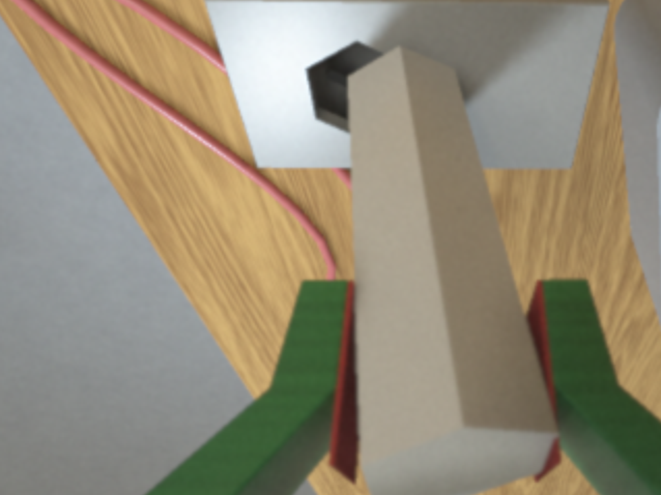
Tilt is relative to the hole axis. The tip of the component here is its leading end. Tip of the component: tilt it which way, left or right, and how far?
8° to the right
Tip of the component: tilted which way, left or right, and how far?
8° to the left
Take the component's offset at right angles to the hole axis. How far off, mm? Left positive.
-9.7 mm
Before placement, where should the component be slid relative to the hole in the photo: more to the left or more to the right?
It should be slid more to the left.
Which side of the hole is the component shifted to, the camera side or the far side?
The camera side, 2.6 mm.
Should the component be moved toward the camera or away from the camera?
away from the camera
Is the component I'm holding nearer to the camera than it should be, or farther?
It's nearer than it should be.
